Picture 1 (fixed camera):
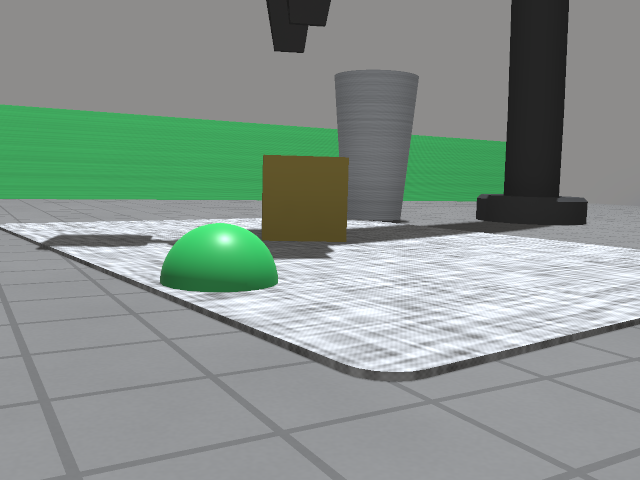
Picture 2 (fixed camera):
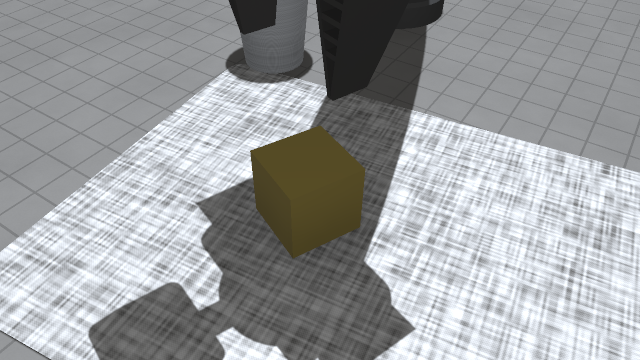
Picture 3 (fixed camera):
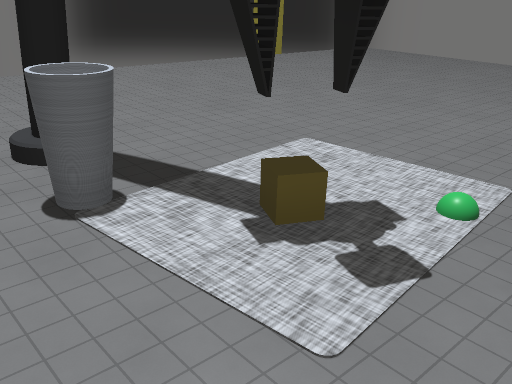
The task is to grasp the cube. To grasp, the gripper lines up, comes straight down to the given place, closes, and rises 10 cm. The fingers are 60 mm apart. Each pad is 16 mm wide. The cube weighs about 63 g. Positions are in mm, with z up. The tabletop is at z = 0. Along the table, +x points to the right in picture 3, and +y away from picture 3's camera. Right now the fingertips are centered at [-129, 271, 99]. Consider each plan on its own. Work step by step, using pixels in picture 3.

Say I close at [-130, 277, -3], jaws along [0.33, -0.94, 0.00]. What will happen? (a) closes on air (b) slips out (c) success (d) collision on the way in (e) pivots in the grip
Open fingertips: [279, 199] and [308, 229]
Their height above the table: -3 mm
Way in: a finger hits the table at [287, 195].
Answer: d

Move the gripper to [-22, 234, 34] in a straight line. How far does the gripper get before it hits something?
Path of the gripper's tip: [303, 92] to [449, 196]
Height above the table: 99 mm to 34 mm
Nothing is in the way.
Answer: All the way
